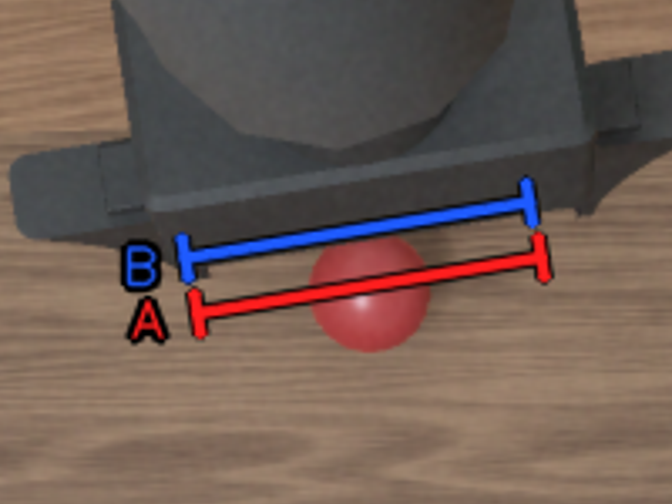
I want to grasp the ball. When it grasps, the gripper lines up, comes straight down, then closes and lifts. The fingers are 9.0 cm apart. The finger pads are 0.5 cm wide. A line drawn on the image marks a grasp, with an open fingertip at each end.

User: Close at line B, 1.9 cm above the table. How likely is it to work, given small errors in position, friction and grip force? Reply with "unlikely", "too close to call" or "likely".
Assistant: unlikely
